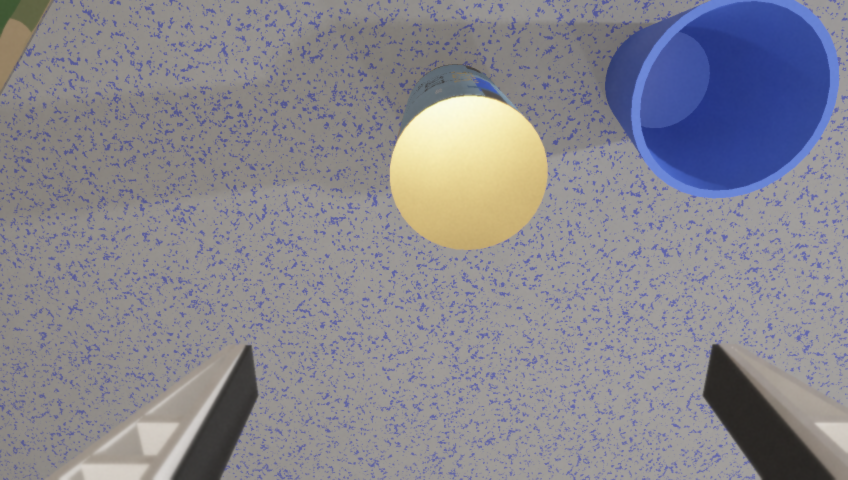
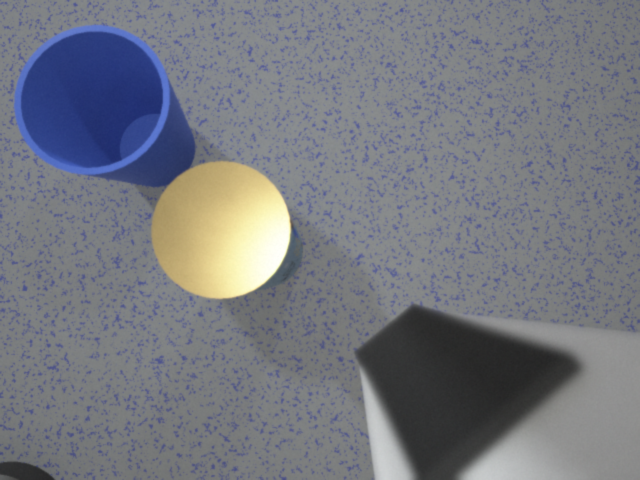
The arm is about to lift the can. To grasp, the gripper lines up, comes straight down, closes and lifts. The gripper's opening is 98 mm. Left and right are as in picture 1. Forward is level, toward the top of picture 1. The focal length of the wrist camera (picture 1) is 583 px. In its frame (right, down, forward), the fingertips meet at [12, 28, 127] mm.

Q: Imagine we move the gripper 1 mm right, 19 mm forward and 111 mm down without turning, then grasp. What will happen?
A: It's held firmly, and lifts cleanly.
